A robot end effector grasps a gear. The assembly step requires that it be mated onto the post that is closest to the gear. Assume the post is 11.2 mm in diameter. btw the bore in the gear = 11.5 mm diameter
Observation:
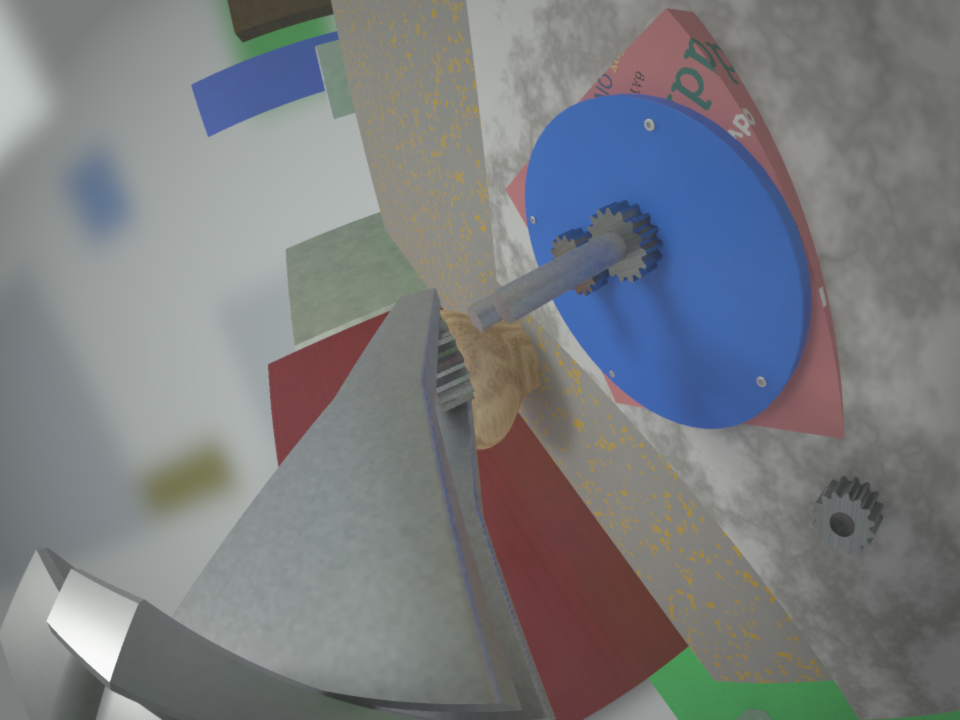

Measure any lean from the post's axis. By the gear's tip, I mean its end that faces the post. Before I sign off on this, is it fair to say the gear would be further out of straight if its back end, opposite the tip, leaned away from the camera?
Yes

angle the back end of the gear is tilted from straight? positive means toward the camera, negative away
-2°

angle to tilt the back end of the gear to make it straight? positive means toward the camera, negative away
+2°

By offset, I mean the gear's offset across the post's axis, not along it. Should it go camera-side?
Yes.

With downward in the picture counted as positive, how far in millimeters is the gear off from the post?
+5 mm

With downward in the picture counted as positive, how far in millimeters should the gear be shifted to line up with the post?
-5 mm

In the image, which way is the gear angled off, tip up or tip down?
Tip down

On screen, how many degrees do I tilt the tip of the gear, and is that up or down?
6°, up

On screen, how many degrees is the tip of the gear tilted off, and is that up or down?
6°, down
